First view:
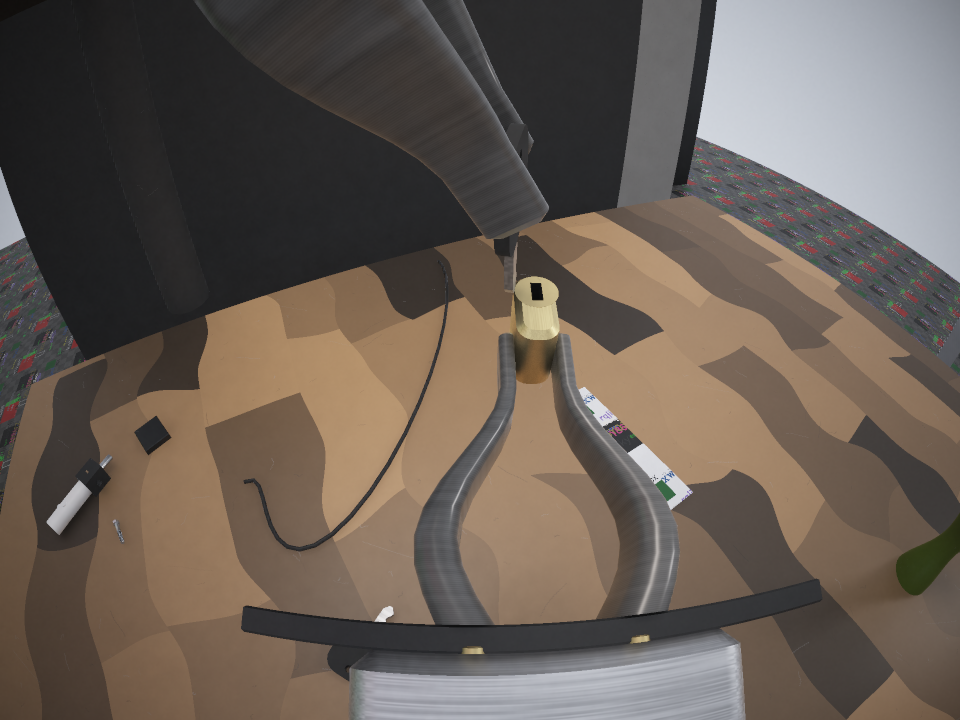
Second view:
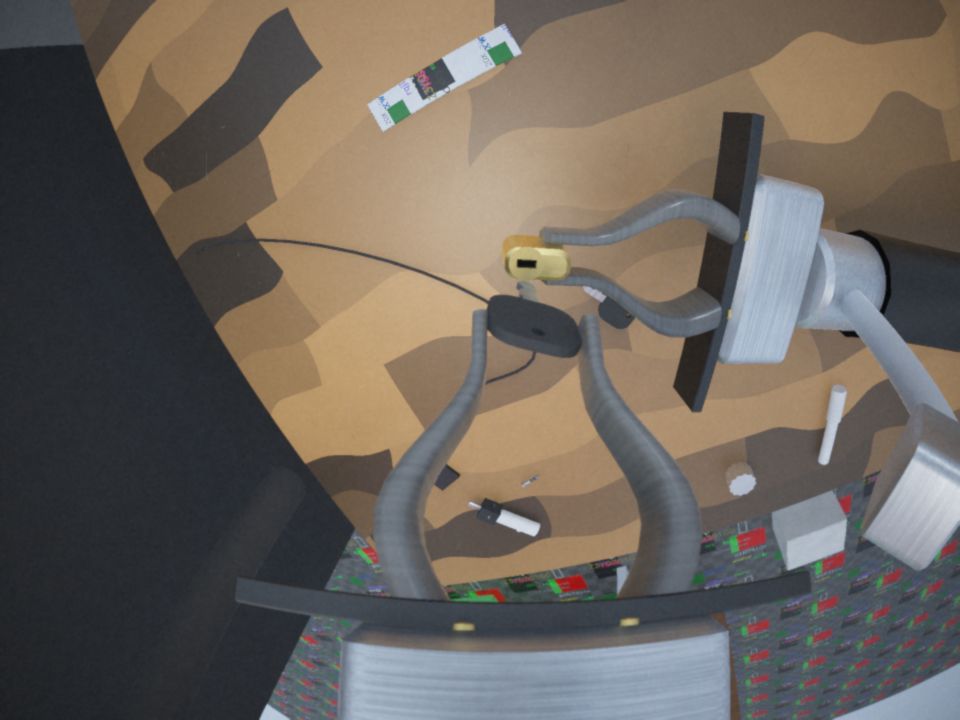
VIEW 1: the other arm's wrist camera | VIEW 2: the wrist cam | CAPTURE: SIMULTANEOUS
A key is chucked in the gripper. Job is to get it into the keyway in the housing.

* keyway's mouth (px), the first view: (536, 291)
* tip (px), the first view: (510, 290)
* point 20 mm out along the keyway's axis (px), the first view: (544, 233)
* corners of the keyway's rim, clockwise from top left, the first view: (530, 282), (541, 283), (543, 300), (532, 300)
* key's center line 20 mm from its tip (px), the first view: (511, 231)
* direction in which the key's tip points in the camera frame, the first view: [0.03, 0.62, 0.78]
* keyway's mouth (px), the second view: (526, 263)
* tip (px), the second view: (524, 284)
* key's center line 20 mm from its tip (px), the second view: (529, 307)
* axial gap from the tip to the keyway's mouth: 0 mm
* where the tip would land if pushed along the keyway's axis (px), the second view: (524, 283)
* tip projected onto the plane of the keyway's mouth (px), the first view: (510, 290)
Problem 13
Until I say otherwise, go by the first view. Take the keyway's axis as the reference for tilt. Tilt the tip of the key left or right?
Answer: Left
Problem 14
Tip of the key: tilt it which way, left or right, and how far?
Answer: 2° to the left
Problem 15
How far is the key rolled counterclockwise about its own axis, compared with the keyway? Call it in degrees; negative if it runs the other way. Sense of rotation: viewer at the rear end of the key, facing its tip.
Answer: -13
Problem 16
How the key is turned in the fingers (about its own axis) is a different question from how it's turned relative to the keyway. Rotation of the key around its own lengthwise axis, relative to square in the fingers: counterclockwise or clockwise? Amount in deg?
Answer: 13° clockwise
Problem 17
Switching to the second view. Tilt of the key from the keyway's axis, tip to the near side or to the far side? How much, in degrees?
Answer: 2° to the near side
